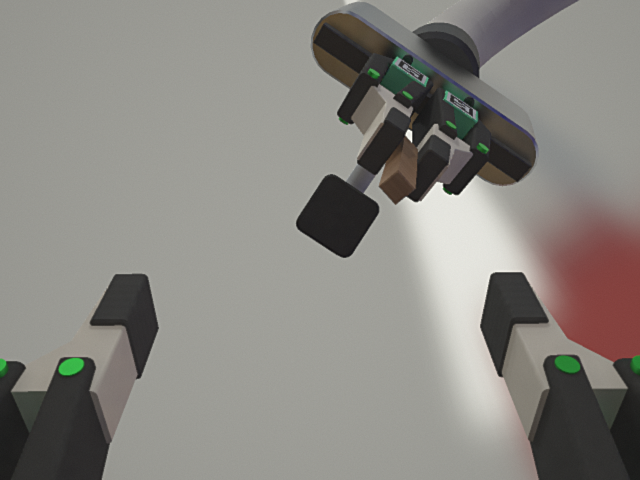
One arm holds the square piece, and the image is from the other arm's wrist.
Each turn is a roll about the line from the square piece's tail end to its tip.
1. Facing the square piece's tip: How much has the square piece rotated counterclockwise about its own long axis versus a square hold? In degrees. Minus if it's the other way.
-14

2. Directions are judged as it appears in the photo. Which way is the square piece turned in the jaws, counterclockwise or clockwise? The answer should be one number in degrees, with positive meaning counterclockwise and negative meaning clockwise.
-14

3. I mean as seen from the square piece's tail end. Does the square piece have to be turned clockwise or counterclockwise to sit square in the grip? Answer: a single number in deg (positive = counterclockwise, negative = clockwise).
-14
